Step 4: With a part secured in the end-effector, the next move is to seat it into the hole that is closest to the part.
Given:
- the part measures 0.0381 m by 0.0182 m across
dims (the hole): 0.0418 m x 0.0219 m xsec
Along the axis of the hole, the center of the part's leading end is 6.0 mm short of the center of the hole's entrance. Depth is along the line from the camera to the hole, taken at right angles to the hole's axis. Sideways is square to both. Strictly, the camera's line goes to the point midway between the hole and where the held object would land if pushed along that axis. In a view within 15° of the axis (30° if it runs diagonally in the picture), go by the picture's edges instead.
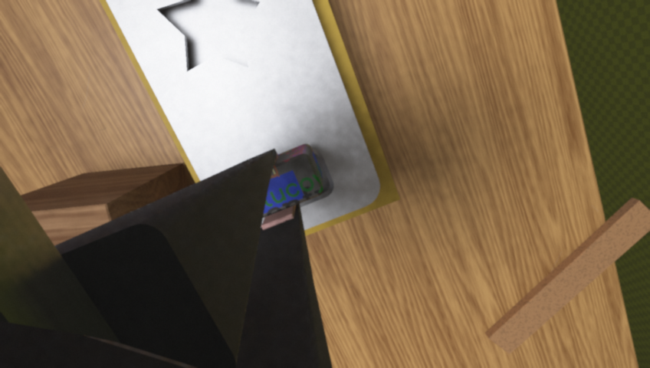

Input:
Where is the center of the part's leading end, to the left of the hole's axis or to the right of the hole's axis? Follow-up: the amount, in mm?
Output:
5 mm left

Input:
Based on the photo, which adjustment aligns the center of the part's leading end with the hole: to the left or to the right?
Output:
right

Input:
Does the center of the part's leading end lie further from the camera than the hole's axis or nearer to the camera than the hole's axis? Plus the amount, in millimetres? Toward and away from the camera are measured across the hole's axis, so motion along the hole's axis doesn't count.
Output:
6 mm nearer

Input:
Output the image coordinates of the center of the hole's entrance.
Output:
(284, 186)

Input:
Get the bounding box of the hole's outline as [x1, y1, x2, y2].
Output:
[236, 150, 332, 220]

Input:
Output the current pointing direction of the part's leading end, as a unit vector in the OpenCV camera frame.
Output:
[-0.02, -0.26, 0.97]

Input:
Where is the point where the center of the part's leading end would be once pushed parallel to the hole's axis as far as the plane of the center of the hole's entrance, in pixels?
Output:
(280, 171)

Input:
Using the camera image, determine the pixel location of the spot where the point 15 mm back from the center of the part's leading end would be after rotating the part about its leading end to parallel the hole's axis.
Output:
(275, 183)
